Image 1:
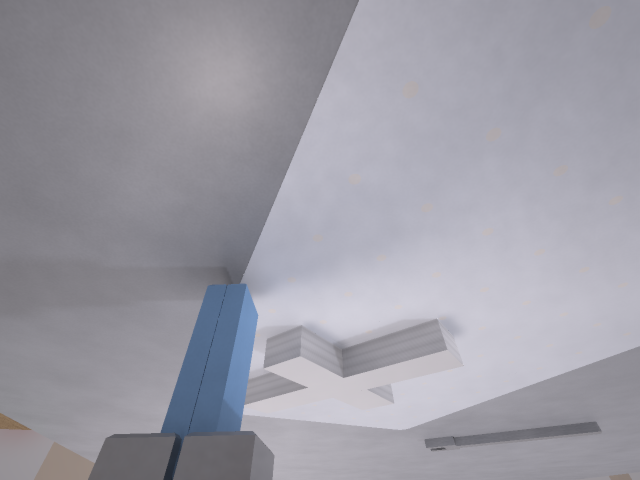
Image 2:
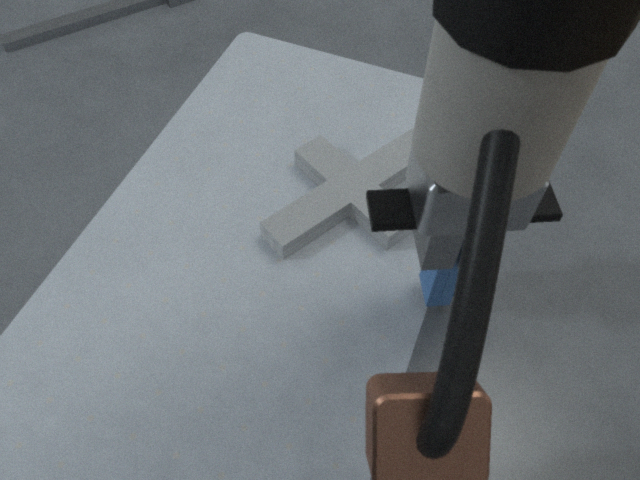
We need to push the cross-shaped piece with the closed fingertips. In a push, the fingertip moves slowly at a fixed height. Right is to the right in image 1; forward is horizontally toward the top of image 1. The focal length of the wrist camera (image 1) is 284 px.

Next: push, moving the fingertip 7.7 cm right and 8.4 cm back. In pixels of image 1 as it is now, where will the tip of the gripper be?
(390, 373)

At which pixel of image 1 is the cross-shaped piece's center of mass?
(337, 374)

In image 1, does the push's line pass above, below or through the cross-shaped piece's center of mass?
Above it

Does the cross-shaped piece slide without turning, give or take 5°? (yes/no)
no

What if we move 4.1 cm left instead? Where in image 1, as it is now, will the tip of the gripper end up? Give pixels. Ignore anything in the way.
(131, 299)

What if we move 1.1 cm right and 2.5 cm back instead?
(269, 328)
